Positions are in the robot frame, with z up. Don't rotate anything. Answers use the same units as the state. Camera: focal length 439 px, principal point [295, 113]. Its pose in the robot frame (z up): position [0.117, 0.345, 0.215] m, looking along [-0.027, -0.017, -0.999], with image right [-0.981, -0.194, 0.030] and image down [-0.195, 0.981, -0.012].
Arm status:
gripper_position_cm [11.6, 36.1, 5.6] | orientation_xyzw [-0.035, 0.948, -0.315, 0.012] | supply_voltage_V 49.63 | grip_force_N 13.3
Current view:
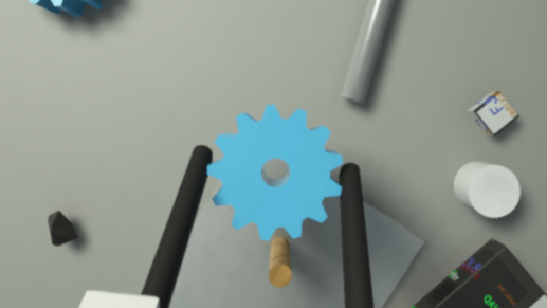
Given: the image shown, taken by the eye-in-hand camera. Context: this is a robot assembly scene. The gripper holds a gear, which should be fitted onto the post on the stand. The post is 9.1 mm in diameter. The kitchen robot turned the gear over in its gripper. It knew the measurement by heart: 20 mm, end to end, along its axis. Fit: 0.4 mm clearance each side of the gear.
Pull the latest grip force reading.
13.3 N
